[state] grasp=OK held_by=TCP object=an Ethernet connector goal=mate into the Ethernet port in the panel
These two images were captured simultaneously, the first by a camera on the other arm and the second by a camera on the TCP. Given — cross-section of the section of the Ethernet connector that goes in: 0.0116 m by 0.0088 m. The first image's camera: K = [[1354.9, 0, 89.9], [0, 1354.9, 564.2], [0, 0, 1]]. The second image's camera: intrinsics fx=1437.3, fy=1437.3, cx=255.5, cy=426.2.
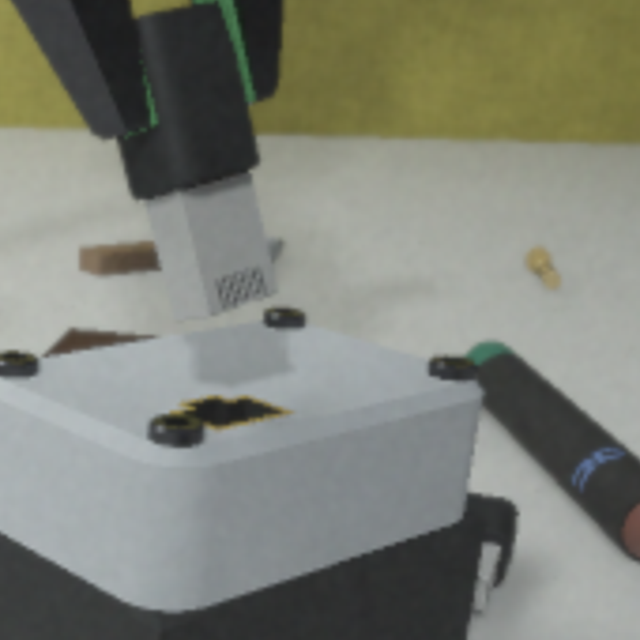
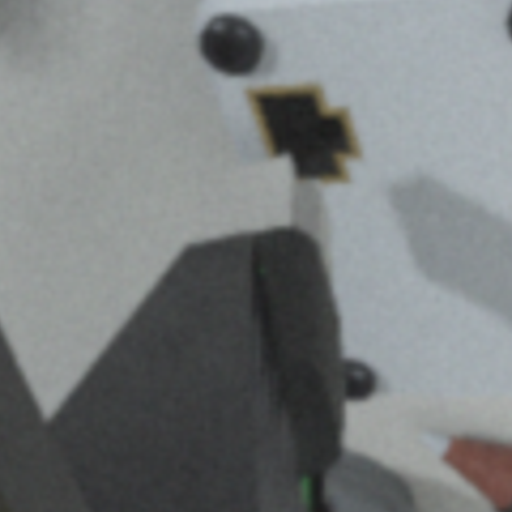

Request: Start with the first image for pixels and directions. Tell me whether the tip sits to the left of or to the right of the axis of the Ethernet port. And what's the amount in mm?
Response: 1.8 mm left
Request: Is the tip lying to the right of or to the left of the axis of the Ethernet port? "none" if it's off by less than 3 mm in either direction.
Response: none
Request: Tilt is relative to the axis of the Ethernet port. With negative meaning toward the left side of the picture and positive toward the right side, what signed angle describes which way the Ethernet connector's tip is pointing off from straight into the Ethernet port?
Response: +19°
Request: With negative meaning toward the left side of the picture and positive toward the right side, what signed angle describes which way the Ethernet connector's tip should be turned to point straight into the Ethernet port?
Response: -19°
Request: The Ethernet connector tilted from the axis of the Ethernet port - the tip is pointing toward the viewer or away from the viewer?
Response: Toward
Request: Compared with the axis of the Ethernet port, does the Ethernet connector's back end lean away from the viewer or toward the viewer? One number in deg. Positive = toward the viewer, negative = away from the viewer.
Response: -8
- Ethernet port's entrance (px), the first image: (232, 412)
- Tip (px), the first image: (226, 307)
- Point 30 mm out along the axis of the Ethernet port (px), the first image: (254, 166)
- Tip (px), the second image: (272, 208)
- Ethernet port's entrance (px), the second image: (299, 136)
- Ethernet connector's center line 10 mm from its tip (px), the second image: (272, 263)
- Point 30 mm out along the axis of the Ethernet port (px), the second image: (218, 336)
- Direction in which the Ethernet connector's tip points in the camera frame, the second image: [0.01, -0.65, 0.76]
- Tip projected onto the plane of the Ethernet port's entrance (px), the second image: (305, 125)
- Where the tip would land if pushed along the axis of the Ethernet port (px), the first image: (218, 411)
